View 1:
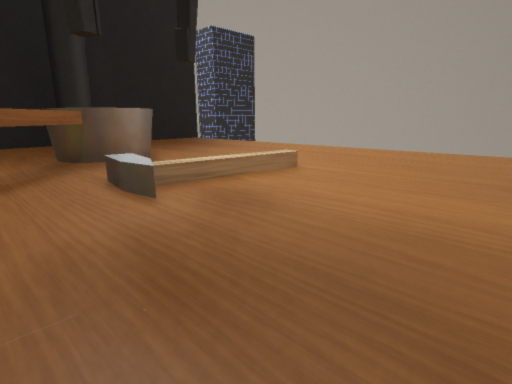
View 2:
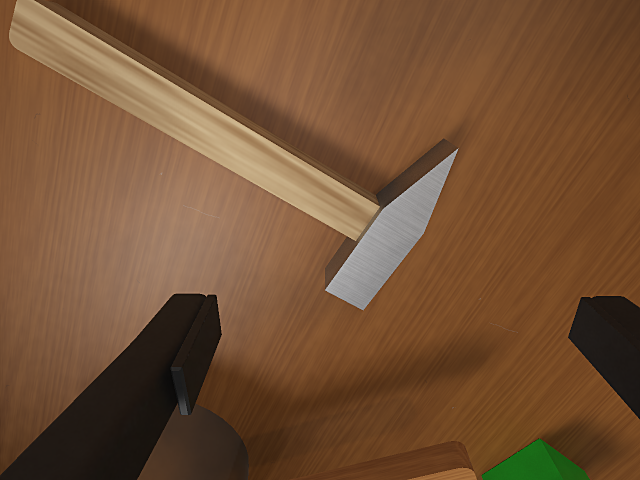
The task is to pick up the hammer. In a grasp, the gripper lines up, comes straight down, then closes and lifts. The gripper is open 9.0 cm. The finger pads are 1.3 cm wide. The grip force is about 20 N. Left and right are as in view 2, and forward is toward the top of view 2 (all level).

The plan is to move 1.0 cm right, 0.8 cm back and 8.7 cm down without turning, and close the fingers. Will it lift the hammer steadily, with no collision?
Yes

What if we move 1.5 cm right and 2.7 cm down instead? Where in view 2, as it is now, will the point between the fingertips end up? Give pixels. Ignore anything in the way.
[427, 265]

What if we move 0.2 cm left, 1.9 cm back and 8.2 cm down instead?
[359, 246]
